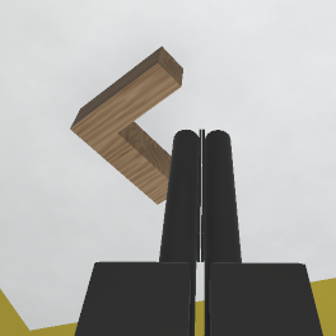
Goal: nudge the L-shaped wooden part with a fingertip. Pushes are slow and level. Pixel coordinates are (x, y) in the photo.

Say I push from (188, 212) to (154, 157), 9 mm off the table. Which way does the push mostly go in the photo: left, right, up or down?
up

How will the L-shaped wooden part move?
It slides along with almost no turn.
